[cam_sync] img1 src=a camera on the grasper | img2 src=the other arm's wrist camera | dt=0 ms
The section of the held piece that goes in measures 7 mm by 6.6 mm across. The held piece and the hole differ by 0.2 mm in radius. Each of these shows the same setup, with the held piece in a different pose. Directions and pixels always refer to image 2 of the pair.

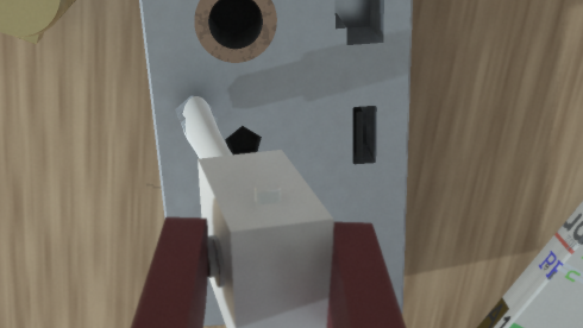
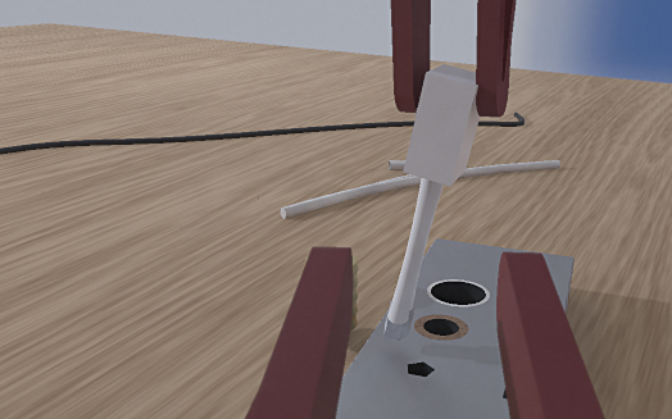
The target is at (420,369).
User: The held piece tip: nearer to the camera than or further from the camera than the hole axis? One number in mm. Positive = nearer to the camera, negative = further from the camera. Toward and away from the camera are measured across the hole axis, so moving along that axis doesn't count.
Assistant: -10.7

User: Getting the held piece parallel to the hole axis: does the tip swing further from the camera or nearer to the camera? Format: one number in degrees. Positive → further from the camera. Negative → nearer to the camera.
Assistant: -2.4

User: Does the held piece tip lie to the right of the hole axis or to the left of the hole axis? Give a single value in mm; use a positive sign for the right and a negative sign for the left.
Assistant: -7.1
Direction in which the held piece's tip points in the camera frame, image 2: [-0.20, 0.88, 0.43]
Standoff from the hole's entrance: 4.1 mm

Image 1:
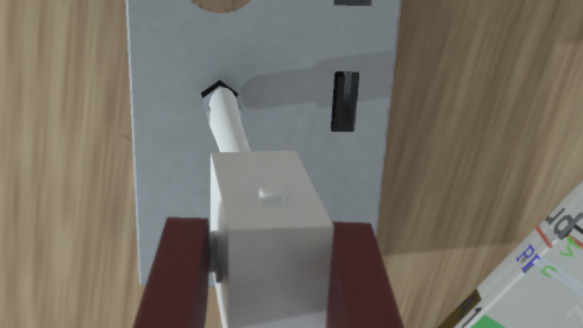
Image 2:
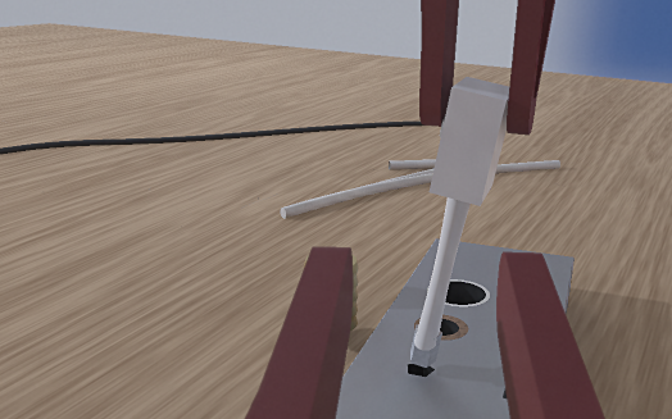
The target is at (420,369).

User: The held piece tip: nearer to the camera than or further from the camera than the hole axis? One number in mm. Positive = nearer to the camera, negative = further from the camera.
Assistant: 0.0

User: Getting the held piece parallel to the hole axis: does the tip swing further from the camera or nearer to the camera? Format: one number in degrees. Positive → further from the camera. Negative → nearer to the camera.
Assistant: -1.7

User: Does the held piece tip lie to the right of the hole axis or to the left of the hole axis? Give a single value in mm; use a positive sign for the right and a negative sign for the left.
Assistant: +0.2
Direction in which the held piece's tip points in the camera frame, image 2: [-0.18, 0.89, 0.42]
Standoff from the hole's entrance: 2.7 mm

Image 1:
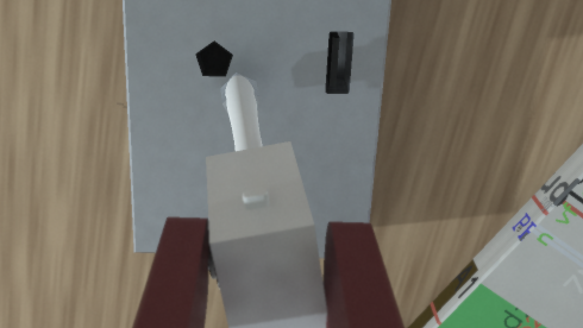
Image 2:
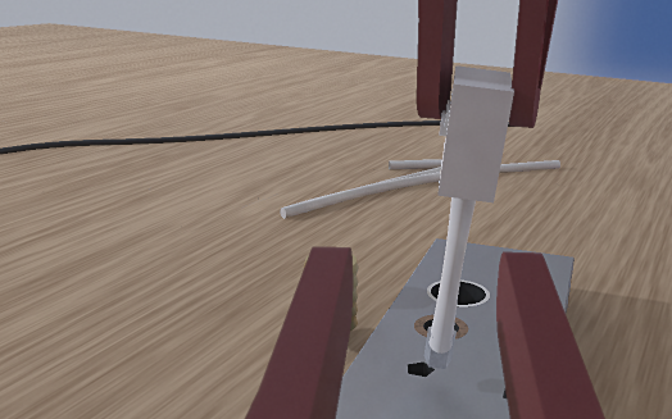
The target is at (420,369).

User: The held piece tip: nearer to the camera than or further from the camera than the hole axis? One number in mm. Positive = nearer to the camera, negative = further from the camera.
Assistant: +5.2

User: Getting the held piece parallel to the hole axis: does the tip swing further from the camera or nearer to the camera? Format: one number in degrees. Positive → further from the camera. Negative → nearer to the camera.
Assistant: -4.4

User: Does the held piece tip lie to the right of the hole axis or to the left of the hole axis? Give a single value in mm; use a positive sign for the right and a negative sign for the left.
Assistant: +4.2
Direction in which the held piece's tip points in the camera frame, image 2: [-0.10, 0.88, 0.46]
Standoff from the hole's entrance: 5.7 mm

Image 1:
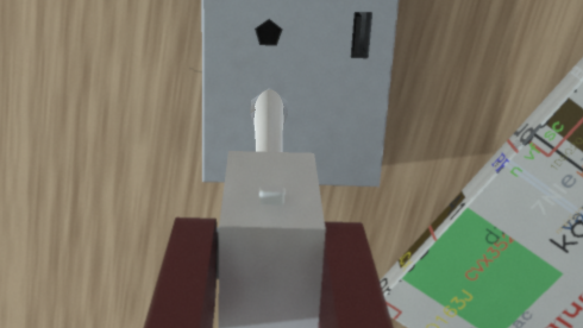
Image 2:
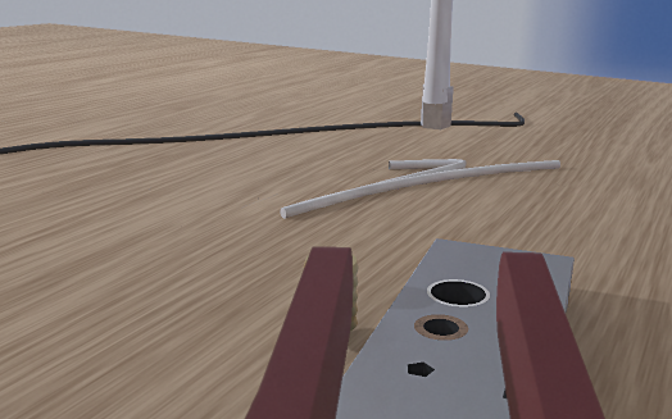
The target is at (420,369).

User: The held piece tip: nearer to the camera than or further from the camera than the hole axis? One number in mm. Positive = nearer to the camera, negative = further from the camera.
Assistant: 0.0

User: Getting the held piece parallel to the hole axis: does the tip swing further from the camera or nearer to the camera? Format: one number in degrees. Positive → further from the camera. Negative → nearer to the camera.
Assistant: 0.0

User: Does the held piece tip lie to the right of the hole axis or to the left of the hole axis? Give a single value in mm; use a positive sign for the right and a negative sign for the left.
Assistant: 0.0
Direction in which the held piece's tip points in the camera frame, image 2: [-0.03, 0.92, 0.39]
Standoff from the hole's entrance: 63.3 mm
